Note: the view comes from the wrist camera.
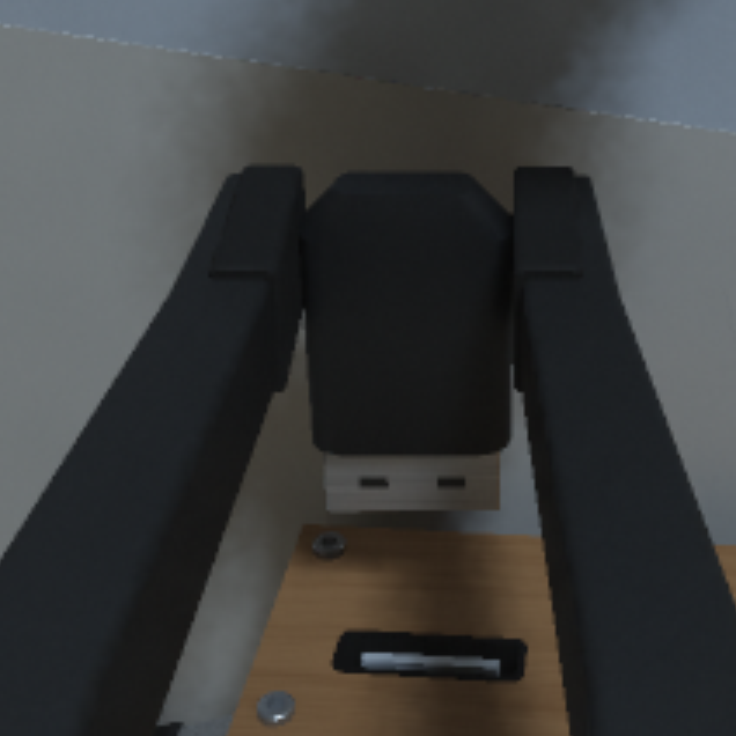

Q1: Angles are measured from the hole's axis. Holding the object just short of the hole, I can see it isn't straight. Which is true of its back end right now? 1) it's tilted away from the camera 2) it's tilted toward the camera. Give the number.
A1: 2
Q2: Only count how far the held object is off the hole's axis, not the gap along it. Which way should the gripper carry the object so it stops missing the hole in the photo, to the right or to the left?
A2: It should carry it to the right.
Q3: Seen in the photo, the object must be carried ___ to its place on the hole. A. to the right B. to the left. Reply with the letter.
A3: A
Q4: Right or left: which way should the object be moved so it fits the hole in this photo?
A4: right
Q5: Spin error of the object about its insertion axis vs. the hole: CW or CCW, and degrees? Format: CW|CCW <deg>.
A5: CCW 6.1
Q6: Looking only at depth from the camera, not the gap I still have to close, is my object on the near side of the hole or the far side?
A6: It's on the far side.
